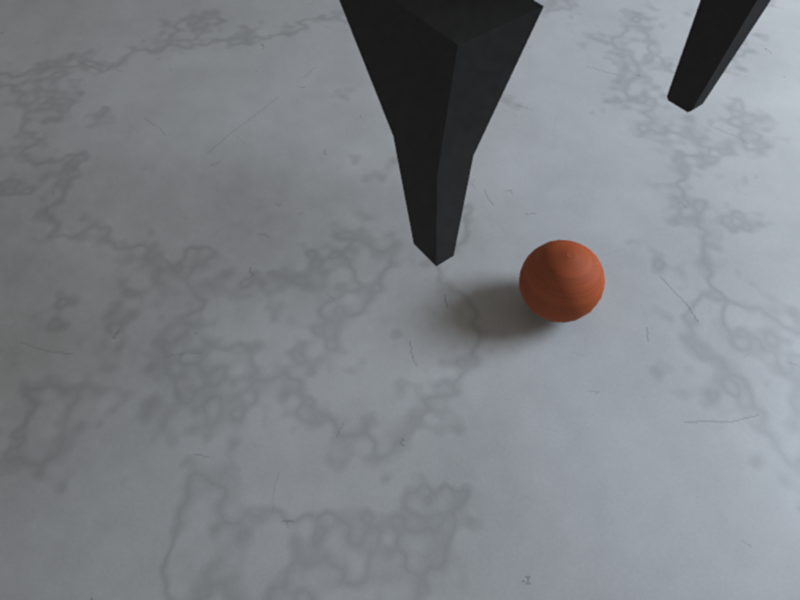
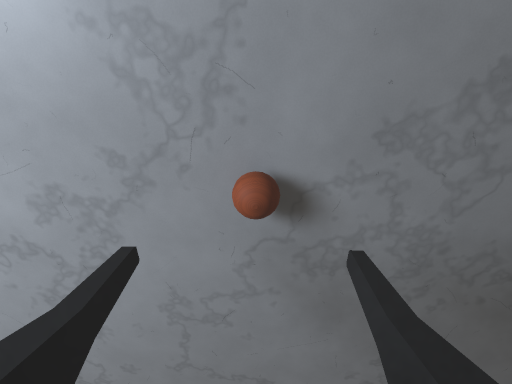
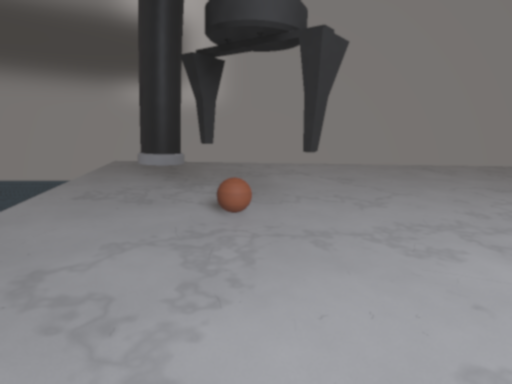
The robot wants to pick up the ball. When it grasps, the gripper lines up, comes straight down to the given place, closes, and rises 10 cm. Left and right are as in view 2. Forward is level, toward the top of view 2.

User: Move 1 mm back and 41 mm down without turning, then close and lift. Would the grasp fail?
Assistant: Yes.

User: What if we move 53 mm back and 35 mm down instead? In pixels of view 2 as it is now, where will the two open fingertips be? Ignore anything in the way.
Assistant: (174, 279) and (321, 282)
